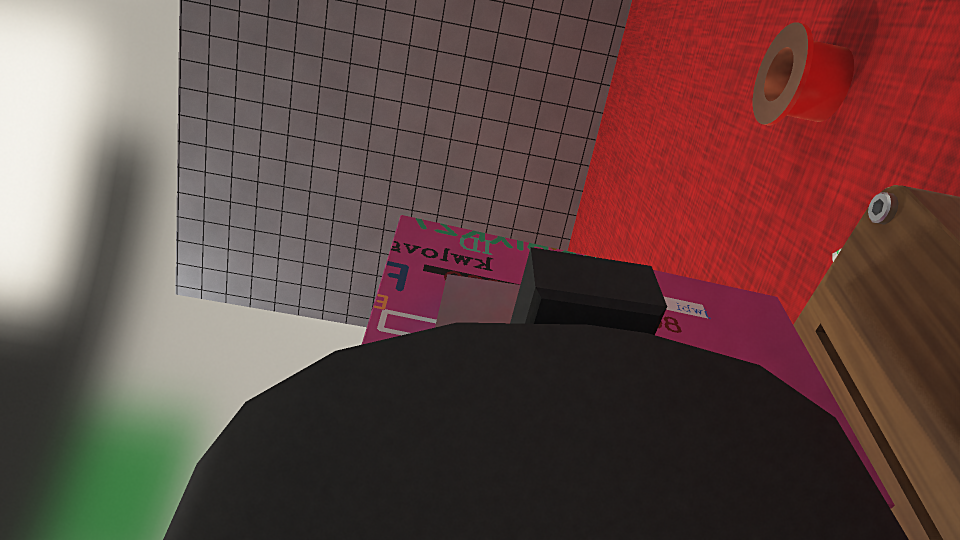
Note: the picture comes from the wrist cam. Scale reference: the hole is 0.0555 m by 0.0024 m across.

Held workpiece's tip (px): (825, 383)
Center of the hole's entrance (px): (872, 425)
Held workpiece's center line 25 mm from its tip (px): (700, 358)
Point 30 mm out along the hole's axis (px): (718, 399)
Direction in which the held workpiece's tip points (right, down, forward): [0.97, 0.21, 0.09]
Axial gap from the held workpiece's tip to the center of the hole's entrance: 9 mm
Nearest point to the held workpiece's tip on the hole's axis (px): (828, 418)
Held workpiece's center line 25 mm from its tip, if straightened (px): (698, 361)
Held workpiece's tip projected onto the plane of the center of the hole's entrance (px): (868, 391)
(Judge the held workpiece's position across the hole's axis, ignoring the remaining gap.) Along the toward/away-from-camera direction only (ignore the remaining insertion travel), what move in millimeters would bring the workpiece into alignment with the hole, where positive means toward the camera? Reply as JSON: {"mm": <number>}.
{"mm": 2}
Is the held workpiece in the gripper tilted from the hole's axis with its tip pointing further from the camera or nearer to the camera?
Further
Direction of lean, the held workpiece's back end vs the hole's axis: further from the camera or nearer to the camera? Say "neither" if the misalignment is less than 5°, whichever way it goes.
neither
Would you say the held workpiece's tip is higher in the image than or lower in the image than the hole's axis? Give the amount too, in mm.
6 mm higher
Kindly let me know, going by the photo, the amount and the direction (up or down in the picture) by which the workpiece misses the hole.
Up, 6 mm
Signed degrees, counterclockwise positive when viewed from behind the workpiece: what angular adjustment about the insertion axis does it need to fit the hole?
-2
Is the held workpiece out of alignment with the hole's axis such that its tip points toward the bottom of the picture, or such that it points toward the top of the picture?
Down
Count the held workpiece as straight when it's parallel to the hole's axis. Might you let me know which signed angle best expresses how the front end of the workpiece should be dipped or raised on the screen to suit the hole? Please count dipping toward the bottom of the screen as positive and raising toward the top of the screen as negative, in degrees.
-2°
